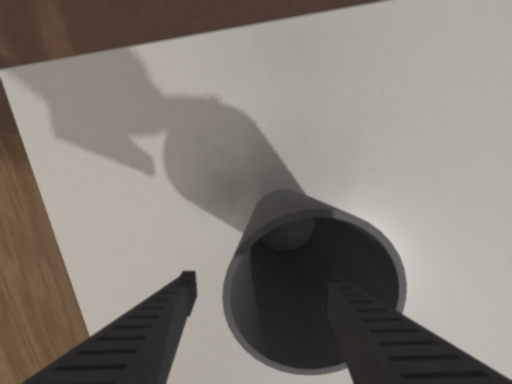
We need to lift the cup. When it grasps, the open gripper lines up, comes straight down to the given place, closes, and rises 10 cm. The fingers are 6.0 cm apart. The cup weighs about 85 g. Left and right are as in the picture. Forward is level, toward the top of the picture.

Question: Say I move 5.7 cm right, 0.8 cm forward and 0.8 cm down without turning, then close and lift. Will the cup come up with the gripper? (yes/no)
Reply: yes
